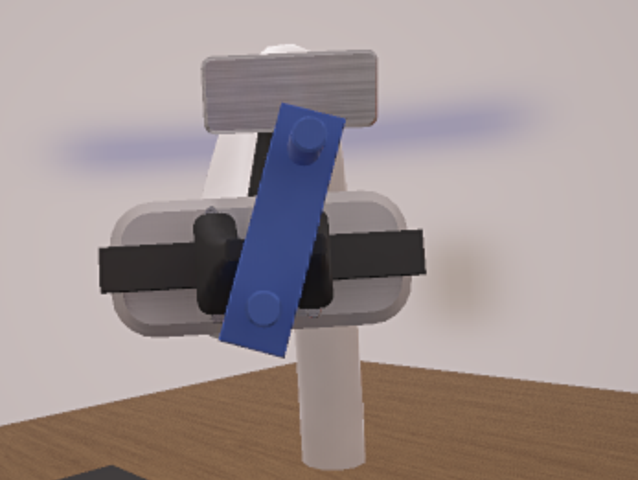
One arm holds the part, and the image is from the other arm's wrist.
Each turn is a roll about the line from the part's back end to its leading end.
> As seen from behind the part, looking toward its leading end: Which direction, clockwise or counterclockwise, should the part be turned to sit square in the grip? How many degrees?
18° clockwise

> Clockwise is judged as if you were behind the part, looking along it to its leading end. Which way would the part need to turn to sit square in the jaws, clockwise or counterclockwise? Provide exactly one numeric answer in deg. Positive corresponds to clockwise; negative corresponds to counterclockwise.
18

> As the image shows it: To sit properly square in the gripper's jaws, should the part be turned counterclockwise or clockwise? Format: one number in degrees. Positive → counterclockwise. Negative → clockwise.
18

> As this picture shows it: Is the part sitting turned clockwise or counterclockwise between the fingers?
clockwise
